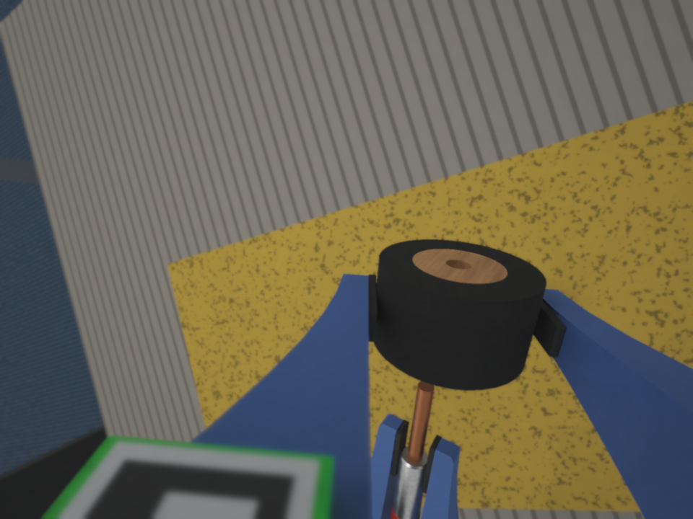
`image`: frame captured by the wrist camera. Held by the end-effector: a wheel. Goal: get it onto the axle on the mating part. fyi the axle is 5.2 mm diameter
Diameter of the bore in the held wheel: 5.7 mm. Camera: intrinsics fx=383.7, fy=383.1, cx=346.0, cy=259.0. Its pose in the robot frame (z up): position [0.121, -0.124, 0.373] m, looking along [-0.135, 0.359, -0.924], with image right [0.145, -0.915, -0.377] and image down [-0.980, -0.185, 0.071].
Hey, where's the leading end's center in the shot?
(445, 343)

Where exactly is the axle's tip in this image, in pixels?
(426, 386)

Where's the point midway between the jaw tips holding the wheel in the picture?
(446, 292)

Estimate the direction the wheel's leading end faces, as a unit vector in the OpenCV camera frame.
[-0.06, 0.93, 0.36]

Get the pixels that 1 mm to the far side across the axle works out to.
2.0

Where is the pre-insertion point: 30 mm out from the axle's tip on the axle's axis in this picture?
(440, 300)

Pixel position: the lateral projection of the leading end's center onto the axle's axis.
(438, 309)

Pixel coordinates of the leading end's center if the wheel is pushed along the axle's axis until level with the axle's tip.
(430, 428)

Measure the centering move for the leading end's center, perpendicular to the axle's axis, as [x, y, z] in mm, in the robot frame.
[4.1, 4.8, -16.1]

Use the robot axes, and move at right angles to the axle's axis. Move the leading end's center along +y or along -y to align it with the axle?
+y

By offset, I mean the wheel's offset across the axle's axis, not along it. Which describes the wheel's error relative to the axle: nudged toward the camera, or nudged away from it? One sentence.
It's nudged toward the camera.

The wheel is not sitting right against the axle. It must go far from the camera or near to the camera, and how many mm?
Far from the camera, by 17.0 mm.

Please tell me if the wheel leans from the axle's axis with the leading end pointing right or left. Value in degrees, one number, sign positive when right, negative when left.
0

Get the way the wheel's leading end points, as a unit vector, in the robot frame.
[-0.97, 0.01, -0.24]

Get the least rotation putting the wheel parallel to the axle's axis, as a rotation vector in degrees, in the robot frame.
[0, 0, 0]

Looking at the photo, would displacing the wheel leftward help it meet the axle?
Yes

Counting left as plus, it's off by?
-3.0 mm
